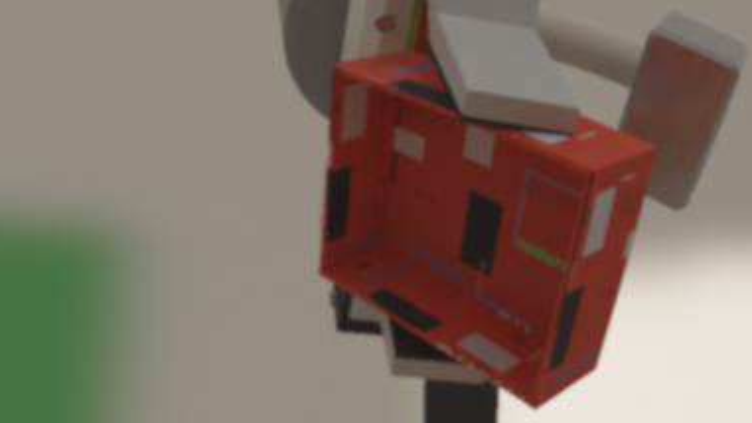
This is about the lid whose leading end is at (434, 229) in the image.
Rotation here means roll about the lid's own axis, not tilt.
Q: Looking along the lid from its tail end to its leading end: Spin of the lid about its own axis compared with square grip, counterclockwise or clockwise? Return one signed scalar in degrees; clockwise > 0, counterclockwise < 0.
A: 9
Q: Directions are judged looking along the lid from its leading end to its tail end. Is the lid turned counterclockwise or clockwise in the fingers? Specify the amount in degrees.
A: Counterclockwise, 9°
